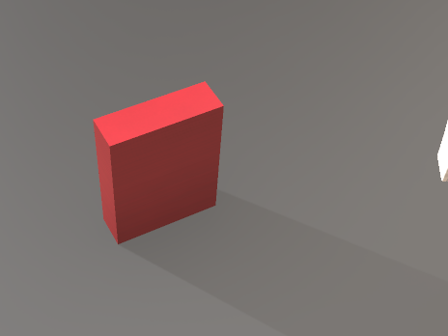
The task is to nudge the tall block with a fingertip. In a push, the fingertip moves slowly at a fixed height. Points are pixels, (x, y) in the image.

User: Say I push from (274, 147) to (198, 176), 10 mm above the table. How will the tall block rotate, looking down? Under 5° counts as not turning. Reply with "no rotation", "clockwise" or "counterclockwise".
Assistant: no rotation
